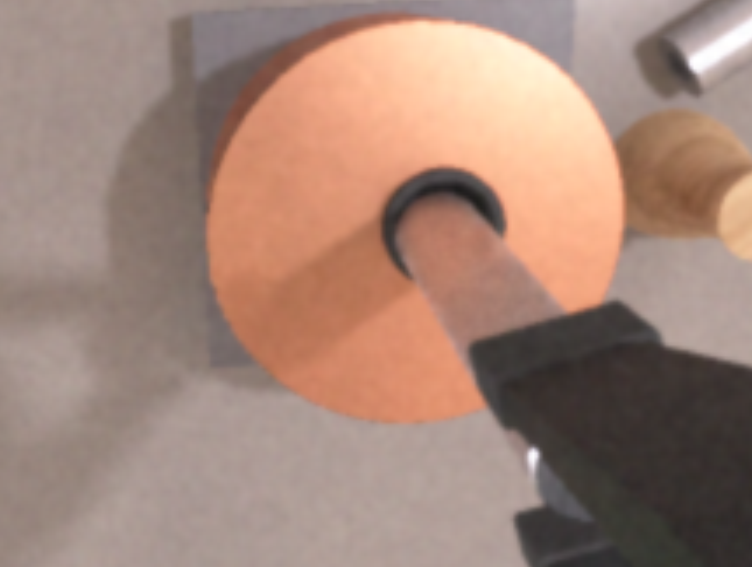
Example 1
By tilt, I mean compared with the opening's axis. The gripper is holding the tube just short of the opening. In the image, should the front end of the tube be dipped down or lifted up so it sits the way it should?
down
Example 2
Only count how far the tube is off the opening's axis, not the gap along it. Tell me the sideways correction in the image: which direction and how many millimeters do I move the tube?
Right, 2.0 mm
